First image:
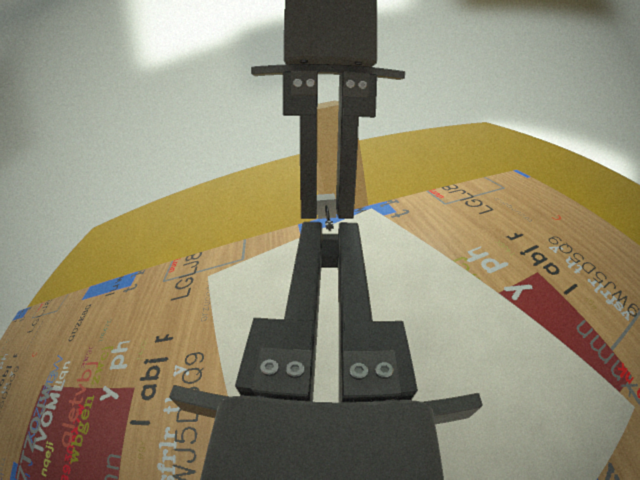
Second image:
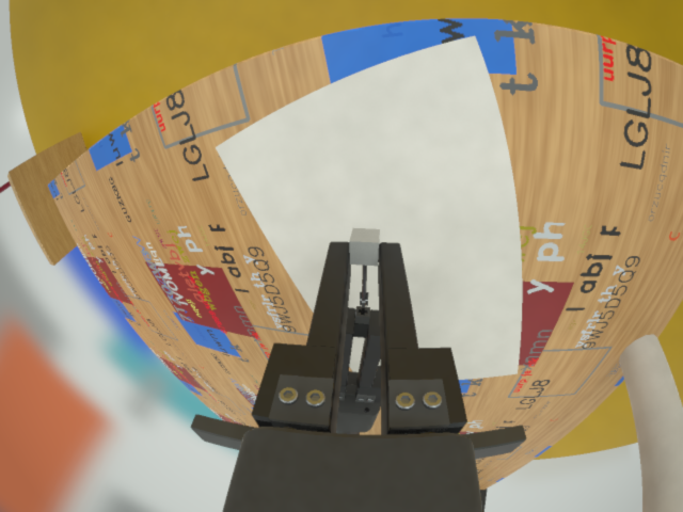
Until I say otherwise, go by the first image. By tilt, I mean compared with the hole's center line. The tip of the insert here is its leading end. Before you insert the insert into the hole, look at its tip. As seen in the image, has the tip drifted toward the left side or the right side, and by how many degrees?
The right side, 5 degrees
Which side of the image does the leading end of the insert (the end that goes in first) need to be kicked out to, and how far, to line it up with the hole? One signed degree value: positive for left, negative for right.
5°
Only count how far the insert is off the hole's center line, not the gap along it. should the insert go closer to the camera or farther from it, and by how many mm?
farther from the camera, 3 mm
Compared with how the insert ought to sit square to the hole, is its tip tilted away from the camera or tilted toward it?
Toward it
